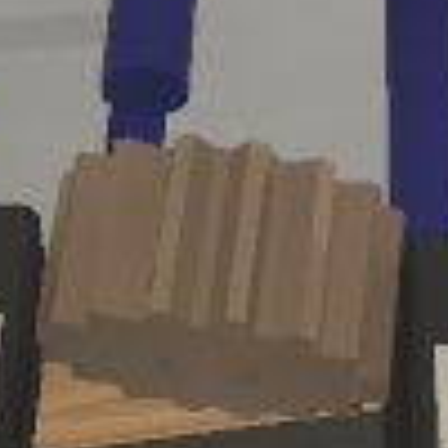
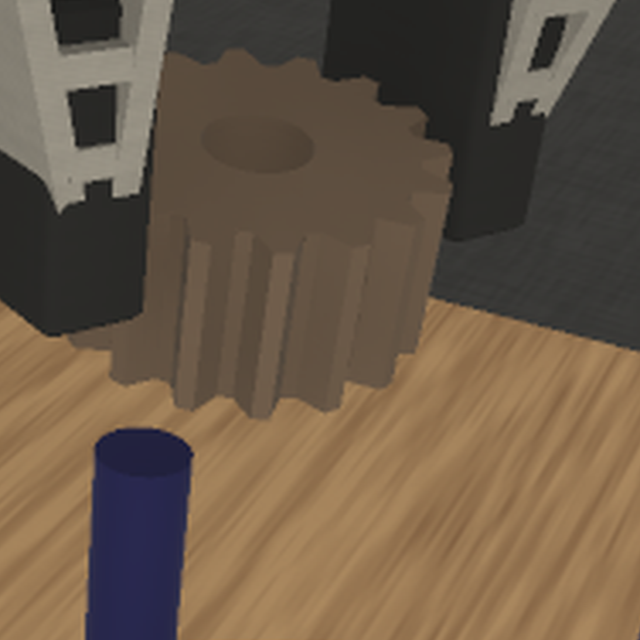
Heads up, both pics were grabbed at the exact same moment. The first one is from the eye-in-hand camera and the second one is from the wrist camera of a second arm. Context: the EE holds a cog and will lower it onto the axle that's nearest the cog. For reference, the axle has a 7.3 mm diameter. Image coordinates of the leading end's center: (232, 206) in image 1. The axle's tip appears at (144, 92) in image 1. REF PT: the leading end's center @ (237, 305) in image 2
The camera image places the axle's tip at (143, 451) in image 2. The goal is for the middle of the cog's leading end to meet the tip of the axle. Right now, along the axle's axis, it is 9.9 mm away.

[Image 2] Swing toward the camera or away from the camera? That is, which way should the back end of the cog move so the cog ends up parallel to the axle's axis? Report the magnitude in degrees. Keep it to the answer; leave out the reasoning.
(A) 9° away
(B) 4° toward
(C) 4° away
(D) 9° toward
A
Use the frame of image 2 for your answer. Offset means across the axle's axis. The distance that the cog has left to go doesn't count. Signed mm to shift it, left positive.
5.9 mm
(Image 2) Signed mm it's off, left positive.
-5.9 mm
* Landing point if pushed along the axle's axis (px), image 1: (238, 97)
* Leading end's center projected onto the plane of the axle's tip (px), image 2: (225, 426)
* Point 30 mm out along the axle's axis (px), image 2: (173, 35)
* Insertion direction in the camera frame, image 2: [-0.08, 0.80, 0.60]
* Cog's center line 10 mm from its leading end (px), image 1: (214, 333)
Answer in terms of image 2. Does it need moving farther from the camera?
No.
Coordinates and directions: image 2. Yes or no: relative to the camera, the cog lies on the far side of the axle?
Yes
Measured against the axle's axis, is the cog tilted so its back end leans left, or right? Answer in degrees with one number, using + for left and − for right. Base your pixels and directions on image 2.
-1
